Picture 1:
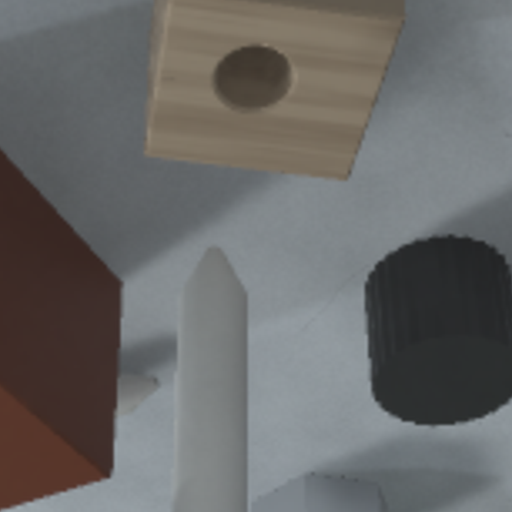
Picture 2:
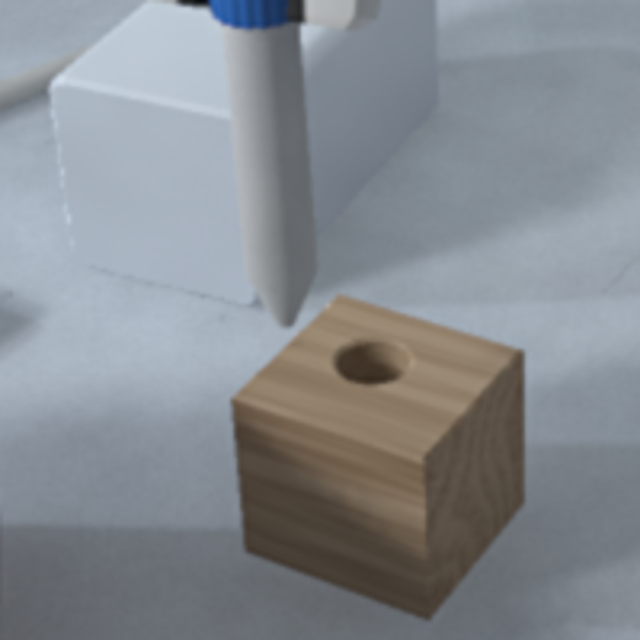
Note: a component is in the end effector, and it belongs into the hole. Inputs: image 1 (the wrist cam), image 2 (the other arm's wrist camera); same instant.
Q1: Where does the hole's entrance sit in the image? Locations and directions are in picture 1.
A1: (254, 80)
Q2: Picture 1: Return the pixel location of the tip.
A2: (214, 251)
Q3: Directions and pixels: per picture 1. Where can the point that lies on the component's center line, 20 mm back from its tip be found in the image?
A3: (212, 370)
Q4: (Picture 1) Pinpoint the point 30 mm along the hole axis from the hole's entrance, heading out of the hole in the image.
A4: (257, 254)
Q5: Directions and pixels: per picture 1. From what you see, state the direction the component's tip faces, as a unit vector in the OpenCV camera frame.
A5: [0.03, -0.87, 0.49]
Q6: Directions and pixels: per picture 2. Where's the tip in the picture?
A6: (286, 323)
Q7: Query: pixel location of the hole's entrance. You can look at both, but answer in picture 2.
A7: (372, 360)
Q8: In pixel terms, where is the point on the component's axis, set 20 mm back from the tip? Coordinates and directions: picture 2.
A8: (274, 188)
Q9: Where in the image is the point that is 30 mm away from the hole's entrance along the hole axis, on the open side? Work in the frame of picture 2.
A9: (364, 169)
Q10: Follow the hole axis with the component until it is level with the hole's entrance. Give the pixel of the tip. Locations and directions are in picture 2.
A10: (293, 419)
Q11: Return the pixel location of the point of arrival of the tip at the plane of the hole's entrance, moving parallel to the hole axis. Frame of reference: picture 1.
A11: (214, 170)
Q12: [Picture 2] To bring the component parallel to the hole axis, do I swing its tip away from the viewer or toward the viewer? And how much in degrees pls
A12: 0 degrees
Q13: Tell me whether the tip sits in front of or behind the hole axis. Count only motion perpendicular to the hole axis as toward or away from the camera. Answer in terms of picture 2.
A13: In front
